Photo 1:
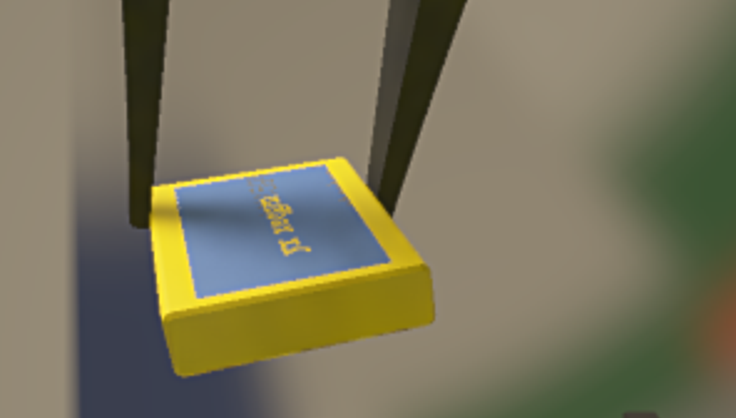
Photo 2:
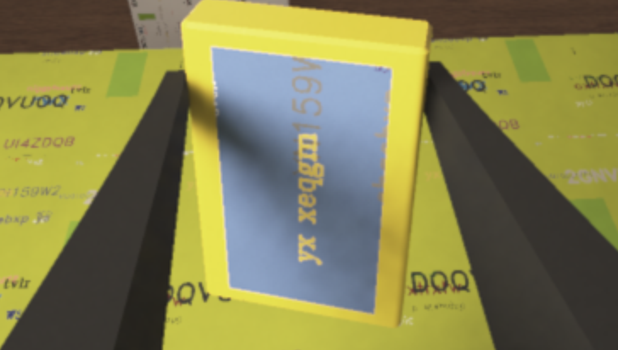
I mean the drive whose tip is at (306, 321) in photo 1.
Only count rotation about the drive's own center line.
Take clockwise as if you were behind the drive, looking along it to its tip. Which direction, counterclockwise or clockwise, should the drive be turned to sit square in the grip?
counterclockwise

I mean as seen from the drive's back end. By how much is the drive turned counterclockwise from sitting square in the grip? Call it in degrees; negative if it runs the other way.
-16.9

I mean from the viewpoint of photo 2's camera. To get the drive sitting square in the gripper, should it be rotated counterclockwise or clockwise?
counterclockwise
